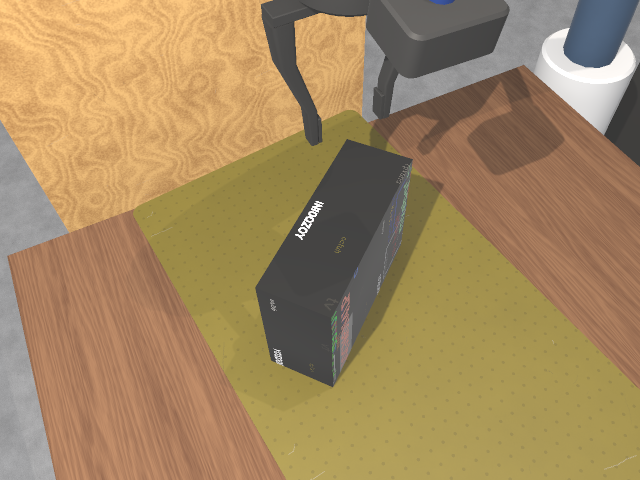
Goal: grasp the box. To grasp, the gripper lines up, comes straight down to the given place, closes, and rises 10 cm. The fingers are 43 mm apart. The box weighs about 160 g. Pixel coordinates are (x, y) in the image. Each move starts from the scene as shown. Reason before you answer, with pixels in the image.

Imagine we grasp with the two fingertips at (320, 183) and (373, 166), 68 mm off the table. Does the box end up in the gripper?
Way in: clear.
The fingers overlap it by 31 mm from their tips.
They meet a corner or a slope.
That's too steep for friction to hold.
Answer: No.

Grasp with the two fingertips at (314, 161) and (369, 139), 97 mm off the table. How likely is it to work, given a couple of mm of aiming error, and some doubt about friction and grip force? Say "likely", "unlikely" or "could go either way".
Way in: clear.
The fingers overlap it by 2 mm from their tips.
They meet a corner or a slope.
That's too steep for friction to hold.
Answer: unlikely
